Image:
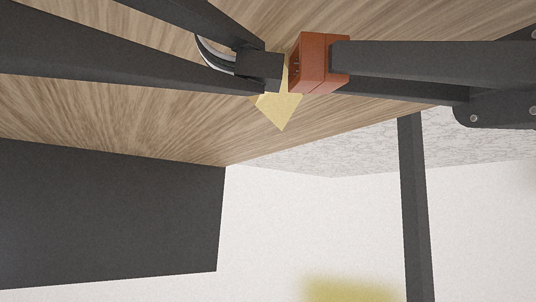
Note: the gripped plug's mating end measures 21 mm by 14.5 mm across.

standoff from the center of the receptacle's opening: 3.5 mm
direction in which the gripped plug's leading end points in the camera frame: [0.99, 0.11, 0.04]

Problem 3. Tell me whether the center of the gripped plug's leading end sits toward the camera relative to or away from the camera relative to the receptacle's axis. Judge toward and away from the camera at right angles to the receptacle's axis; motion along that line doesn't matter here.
away

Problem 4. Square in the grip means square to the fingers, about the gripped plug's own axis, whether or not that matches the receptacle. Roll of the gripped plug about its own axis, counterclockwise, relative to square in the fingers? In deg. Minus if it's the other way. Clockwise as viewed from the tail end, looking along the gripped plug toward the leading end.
+6.3

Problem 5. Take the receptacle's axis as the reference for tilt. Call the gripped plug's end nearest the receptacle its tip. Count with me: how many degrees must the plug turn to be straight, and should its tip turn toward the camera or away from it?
7.6 degrees, away from the camera.

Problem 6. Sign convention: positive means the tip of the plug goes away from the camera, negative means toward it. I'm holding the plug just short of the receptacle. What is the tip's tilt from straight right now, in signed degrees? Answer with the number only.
-7.6
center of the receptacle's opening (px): (293, 64)
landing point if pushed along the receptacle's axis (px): (287, 75)

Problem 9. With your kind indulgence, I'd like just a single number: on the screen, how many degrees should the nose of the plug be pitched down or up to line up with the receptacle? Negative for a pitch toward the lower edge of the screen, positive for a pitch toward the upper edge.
+3.3°

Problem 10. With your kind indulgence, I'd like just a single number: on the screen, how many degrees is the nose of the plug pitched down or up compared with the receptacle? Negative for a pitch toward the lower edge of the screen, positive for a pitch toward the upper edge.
-3.3°

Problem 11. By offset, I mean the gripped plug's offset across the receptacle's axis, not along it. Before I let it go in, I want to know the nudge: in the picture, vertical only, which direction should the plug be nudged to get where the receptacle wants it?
Up

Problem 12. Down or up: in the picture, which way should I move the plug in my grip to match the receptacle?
up
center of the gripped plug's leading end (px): (281, 74)

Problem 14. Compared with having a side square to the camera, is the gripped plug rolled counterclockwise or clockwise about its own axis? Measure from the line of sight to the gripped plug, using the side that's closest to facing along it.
counterclockwise
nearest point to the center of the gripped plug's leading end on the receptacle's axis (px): (287, 64)
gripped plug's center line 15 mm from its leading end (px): (255, 71)
